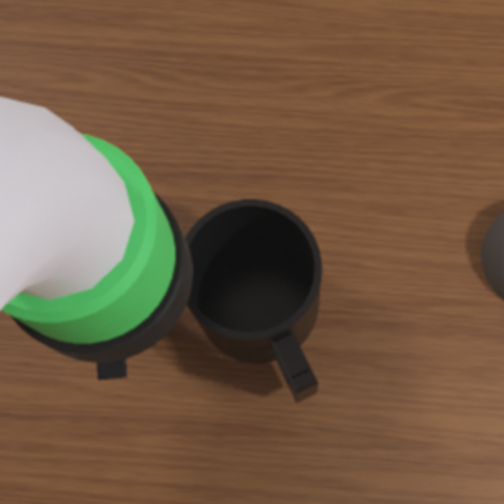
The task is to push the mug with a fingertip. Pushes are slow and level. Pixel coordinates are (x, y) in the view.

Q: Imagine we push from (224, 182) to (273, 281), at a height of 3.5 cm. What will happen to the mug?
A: It slides, and turns clockwise by about 20° (seen from above).

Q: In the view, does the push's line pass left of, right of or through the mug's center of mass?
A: Right of it

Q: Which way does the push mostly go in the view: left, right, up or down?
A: down
